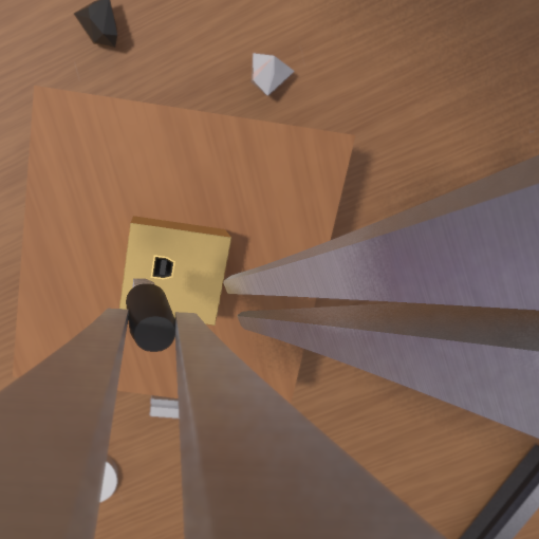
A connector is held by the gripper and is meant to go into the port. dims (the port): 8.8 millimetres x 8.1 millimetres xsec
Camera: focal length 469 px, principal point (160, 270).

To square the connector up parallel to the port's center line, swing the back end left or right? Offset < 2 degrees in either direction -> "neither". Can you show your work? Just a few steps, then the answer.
Leading end at (143, 289)
30 mm back along its center line: (151, 322)
If it were straight, that would be at (139, 320)
The difference has a component of 12.3 px right
At about 3.52 px/mm, that's 12.3 / 3.52 = 3.5 mm
Its back end leans asin(3.5 / 30) = 7° that way, so its leading end points left
So: left
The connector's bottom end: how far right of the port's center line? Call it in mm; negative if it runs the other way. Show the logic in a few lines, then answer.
Leading end at (143, 289), port at (163, 267)
Gap along the axis ≈ 37.7 mm
Pushed straight in, it lands at (146, 263)
Its miss has a component of 16.8 px left
Scale that way ≈ 2.36 px/mm
Offset = 16.8 / 2.36 = 7.1 mm
So: -7.1
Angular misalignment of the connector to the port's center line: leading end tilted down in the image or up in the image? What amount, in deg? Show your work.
Leading end at (143, 289)
30 mm back along its center line: (151, 322)
If it were straight, that would be at (139, 320)
The difference has a component of 2.4 px down in the image
At about 3.31 px/mm, that's 2.4 / 3.31 = 0.7 mm
Its back end leans asin(0.7 / 30) = 1° that way, so its leading end points up in the image
So: 1 degree up
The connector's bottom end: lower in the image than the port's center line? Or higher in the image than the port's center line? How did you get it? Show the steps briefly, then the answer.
Leading end at (143, 289), port at (163, 267)
Gap along the axis ≈ 37.7 mm
Pushed straight in, it lands at (146, 263)
Its miss has a component of 4.2 px up in the image
Scale that way ≈ 2.29 px/mm
Offset = 4.2 / 2.29 = 1.8 mm
So: higher
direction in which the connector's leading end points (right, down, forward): [-0.12, -0.27, 0.96]
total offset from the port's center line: 7.4 mm
